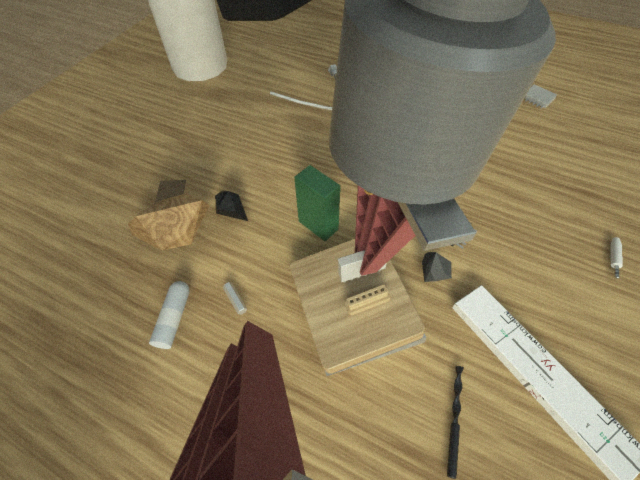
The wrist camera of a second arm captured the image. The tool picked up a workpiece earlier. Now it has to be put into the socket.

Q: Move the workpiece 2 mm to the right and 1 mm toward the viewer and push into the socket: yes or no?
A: No. Tilt the workpiece's tail end 5° to the left and 5° away from the viewer, pivoting on its leading end. Then make that move, and slide it straight in.
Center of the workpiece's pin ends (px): (361, 275)
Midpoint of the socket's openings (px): (366, 295)
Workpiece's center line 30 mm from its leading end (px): (363, 258)
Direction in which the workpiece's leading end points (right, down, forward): [0.07, 0.45, 0.89]
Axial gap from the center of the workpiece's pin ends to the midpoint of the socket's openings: 33 mm
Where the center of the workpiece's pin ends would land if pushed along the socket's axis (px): (364, 294)
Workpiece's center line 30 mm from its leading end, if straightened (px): (358, 255)
